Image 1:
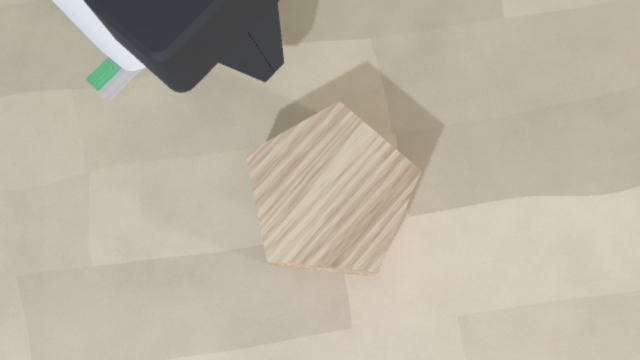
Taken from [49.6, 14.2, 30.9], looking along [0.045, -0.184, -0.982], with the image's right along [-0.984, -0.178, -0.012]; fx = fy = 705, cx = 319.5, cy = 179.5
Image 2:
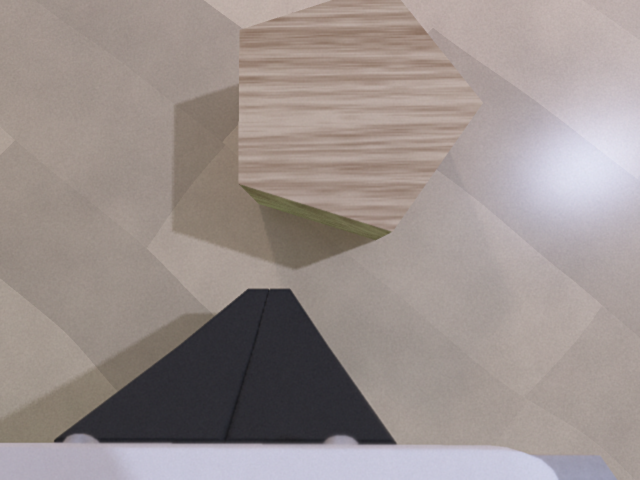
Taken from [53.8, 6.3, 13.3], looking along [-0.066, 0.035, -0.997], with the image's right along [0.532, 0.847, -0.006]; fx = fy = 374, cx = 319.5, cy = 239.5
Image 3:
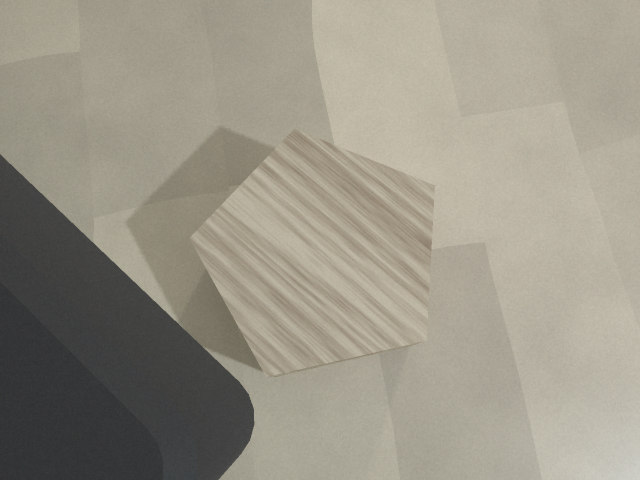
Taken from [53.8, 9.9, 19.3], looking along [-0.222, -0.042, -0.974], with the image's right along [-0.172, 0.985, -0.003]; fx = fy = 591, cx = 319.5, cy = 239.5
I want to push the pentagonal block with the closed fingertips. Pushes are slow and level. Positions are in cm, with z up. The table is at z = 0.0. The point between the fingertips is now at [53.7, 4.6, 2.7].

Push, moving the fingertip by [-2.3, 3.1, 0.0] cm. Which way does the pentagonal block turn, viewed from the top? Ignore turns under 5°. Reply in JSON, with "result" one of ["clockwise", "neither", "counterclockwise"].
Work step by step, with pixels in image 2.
The push goes from [270, 296] to [320, 169].
In image 2, it goes mostly up.
The center of mass is at [344, 126]. Projected to the push's height, it's at [346, 111].
The push's line passes through the center of mass.
Pushing up, through the center of mass, slides it with almost no turn.
Answer: {"result": "neither"}
